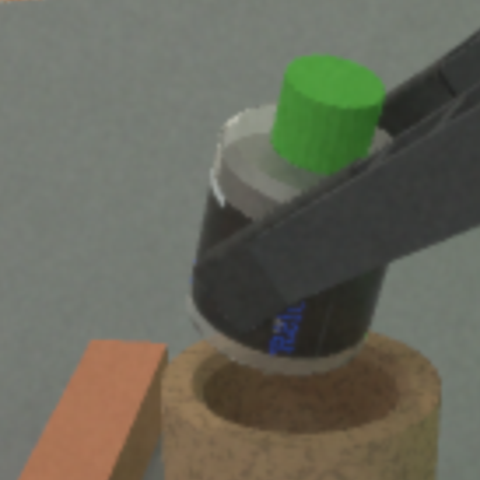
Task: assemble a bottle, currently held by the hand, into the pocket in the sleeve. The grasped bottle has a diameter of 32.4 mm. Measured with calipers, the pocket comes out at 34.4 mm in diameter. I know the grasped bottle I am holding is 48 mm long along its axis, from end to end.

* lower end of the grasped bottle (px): (275, 325)
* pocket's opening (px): (301, 381)
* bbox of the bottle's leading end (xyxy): [196, 277, 353, 376]
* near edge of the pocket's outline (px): (301, 428)
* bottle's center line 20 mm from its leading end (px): (298, 231)
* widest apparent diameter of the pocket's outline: 197 px
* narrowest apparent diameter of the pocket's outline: 89 px
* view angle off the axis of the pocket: 63 deg
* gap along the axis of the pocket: 6 mm
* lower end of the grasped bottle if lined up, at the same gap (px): (301, 351)
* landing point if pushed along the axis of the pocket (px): (275, 354)
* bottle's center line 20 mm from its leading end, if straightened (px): (275, 218)
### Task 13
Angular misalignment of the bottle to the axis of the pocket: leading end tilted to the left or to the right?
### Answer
left
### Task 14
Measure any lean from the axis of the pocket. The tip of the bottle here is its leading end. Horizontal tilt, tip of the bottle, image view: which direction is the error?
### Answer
Left
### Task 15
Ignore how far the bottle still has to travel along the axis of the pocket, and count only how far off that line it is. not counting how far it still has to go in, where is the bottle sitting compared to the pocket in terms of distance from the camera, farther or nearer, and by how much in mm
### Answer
farther, 11 mm
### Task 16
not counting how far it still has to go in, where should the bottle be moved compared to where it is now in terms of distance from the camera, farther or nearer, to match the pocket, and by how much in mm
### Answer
nearer, 11 mm
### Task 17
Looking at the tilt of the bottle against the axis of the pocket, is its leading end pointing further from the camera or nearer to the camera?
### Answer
further
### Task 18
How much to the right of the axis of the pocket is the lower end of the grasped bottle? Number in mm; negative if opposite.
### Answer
-5
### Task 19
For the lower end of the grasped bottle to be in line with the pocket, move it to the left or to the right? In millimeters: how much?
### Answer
5 mm right
